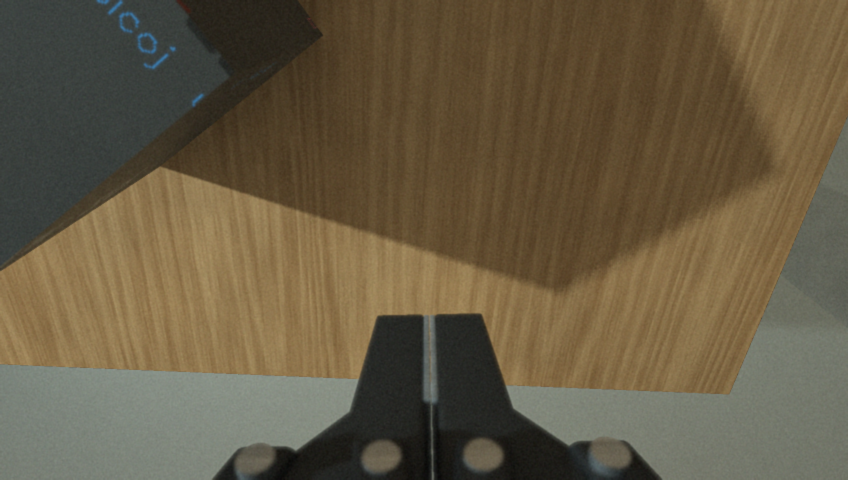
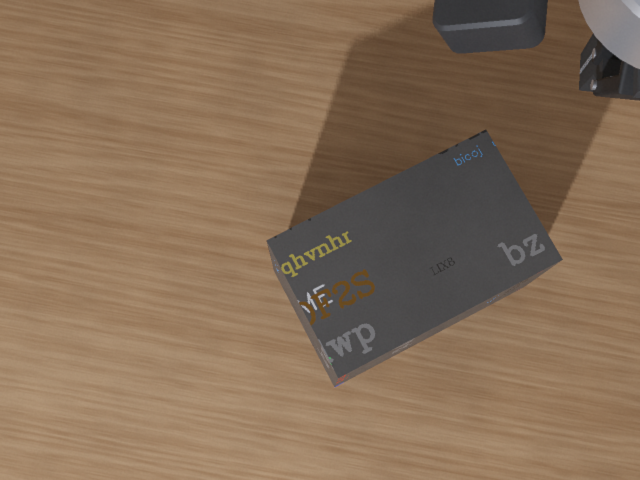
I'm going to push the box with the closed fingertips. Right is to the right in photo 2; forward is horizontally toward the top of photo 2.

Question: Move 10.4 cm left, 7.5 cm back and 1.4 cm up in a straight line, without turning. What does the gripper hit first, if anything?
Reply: Nothing
